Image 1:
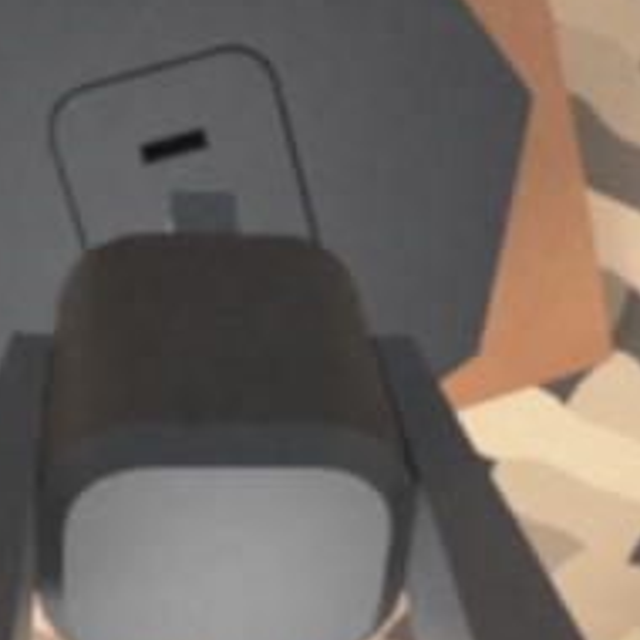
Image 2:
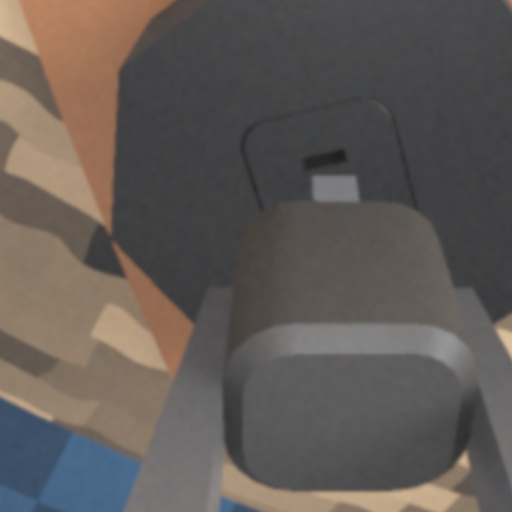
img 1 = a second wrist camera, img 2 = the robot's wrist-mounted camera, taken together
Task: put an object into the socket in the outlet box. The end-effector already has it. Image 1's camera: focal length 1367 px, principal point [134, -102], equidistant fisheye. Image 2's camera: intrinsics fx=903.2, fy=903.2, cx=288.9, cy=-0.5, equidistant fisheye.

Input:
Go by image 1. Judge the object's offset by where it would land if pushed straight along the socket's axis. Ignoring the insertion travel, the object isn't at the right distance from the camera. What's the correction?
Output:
Bring it closer to the camera.
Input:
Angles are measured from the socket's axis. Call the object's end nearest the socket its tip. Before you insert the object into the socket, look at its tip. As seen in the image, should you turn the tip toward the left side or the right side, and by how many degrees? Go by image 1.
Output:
The left side, 4 degrees
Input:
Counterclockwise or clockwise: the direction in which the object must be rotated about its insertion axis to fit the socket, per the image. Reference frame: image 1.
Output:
counterclockwise
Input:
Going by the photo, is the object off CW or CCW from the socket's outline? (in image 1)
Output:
It's off 16° CW.
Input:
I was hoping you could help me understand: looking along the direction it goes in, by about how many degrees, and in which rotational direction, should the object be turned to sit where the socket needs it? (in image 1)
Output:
16° counterclockwise
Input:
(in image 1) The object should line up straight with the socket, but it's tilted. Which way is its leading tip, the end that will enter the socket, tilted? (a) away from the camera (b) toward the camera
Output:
b
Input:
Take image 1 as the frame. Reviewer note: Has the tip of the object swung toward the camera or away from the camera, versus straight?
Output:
The tip has swung 4° toward the camera.
